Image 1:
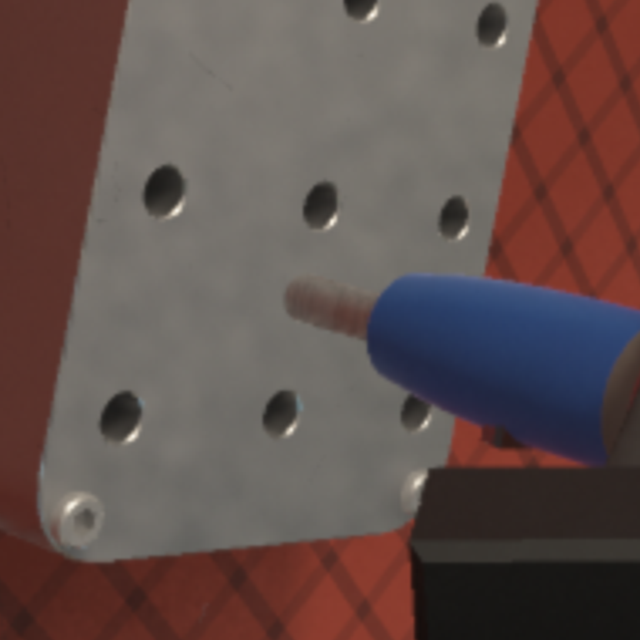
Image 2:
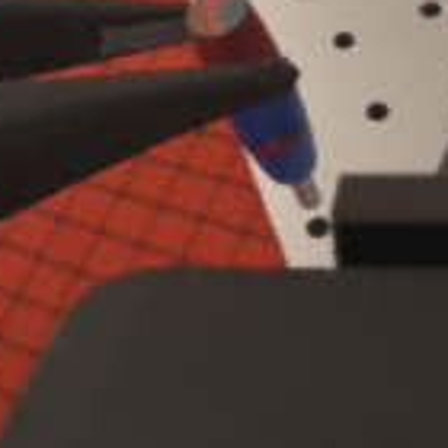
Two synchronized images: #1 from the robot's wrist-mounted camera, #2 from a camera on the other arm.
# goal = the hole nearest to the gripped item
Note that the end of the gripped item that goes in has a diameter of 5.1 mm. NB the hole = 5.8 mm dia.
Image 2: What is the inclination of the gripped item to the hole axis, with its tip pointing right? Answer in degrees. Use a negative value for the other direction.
+6

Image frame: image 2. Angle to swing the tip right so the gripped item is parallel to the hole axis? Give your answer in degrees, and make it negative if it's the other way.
-6

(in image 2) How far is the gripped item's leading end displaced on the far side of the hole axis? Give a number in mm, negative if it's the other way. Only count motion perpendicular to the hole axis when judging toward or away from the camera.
-6.8

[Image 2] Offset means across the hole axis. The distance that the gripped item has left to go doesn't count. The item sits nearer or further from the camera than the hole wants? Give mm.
Nearer, 6.8 mm.

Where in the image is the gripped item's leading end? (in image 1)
(301, 296)

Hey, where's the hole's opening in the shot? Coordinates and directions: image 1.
(165, 192)

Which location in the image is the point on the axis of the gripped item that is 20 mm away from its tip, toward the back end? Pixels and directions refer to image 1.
(434, 335)

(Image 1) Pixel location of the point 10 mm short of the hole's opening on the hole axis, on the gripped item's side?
(229, 209)

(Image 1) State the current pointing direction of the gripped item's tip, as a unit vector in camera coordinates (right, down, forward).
[-0.77, -0.15, 0.62]

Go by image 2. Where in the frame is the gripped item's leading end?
(311, 200)

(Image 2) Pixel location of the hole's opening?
(318, 226)

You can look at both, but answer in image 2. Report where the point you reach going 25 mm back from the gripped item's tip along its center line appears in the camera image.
(280, 139)

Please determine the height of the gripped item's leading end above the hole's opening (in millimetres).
23.0

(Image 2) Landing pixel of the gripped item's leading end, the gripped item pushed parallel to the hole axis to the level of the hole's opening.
(326, 250)

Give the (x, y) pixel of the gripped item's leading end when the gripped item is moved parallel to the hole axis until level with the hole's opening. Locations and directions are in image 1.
(151, 252)
